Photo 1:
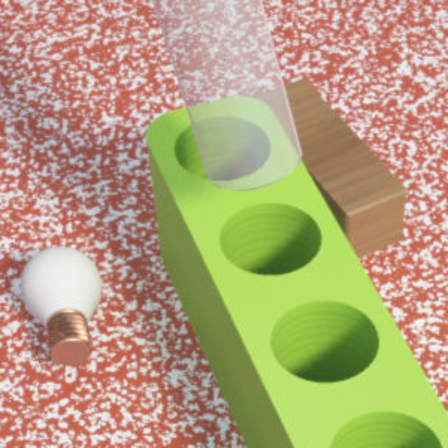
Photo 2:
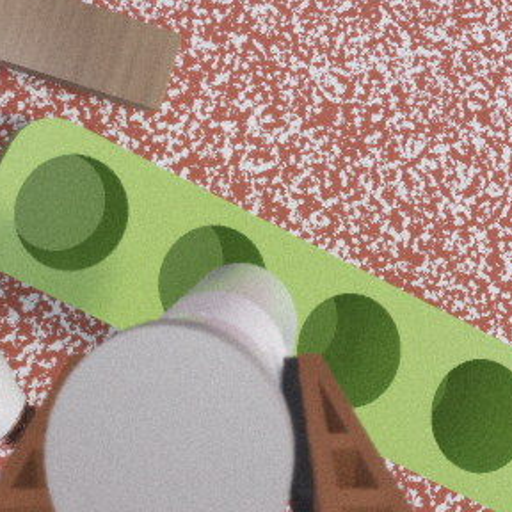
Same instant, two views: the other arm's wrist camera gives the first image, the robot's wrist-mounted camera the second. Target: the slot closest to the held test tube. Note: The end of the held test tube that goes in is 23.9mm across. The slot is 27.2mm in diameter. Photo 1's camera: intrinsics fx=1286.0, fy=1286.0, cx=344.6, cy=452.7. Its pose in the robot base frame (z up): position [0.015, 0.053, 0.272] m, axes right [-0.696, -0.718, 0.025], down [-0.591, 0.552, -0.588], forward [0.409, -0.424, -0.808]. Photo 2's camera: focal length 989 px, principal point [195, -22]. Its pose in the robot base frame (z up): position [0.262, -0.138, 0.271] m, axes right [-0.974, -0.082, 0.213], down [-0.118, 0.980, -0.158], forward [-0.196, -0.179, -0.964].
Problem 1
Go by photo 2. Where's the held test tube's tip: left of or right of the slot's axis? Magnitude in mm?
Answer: left, 0.2 mm
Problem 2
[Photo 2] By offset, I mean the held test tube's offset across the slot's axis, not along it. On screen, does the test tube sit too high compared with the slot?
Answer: No
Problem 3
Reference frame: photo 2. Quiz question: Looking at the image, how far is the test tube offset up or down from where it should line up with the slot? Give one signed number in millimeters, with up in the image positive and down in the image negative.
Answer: -4.2 mm
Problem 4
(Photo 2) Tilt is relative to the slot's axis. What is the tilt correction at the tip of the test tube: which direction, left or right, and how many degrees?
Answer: Left, 20°
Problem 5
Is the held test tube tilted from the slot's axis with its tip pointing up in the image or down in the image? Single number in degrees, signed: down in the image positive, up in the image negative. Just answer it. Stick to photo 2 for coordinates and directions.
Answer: +1
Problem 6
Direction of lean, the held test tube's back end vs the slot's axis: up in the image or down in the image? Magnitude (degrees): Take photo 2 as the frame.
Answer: up, 1°
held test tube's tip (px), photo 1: [256, 168]
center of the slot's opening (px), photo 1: [270, 238]
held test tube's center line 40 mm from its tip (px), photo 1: [210, 12]
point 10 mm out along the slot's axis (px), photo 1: [269, 210]
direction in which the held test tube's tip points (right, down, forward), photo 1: [0.22, 0.75, 0.62]
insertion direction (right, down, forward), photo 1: [-0.02, 0.59, 0.81]
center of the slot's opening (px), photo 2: [213, 282]
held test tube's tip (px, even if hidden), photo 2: [241, 320]
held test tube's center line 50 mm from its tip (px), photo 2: [216, 366]
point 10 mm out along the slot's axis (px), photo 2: [223, 288]
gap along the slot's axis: 26.8 mm
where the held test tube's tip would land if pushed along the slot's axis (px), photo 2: [212, 300]
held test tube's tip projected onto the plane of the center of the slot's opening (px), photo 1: [259, 246]
